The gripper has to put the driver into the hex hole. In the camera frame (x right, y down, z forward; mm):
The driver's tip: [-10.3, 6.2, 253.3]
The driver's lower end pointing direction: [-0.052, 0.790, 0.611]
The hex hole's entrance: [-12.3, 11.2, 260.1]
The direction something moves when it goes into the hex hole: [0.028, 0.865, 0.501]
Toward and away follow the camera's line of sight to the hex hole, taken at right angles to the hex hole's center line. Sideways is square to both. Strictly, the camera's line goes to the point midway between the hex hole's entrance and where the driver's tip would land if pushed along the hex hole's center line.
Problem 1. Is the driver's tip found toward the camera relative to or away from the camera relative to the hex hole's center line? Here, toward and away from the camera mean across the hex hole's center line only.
toward

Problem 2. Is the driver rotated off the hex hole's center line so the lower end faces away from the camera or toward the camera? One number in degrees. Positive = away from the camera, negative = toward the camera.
8

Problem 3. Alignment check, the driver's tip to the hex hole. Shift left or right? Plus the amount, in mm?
left, 2.0 mm
